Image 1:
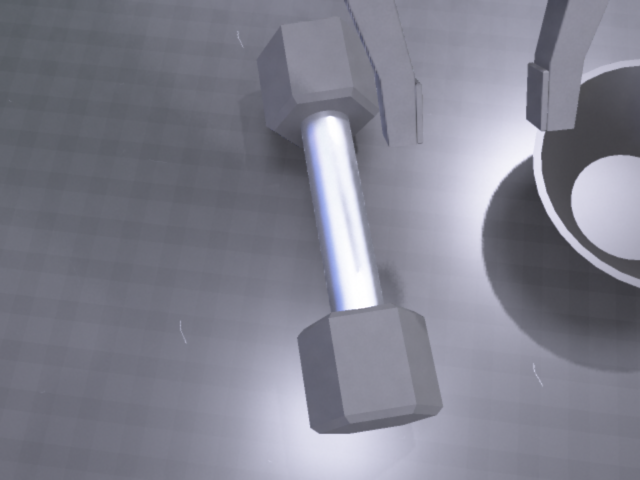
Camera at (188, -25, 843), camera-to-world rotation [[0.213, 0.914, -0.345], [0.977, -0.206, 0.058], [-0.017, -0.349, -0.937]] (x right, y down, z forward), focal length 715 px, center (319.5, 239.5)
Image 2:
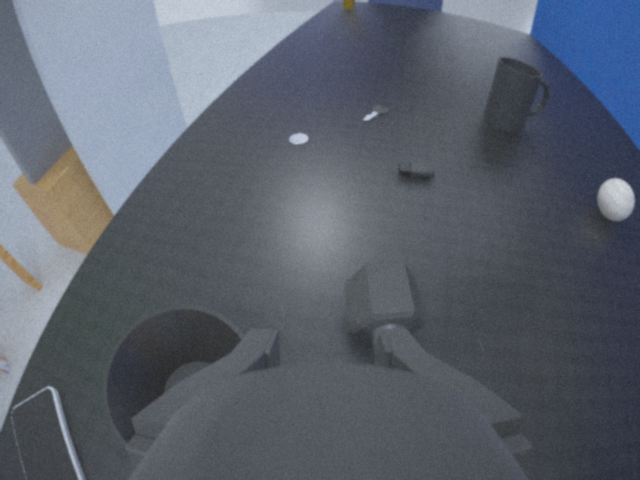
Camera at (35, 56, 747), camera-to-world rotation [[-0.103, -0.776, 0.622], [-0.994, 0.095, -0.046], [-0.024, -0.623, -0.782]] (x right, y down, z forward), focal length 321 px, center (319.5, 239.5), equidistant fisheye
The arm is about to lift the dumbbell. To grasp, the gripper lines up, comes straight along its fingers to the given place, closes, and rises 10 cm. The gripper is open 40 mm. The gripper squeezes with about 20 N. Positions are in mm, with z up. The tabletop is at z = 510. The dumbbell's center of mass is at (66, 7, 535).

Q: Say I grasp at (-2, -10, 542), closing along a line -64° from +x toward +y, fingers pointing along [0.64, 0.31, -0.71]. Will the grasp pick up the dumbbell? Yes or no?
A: No
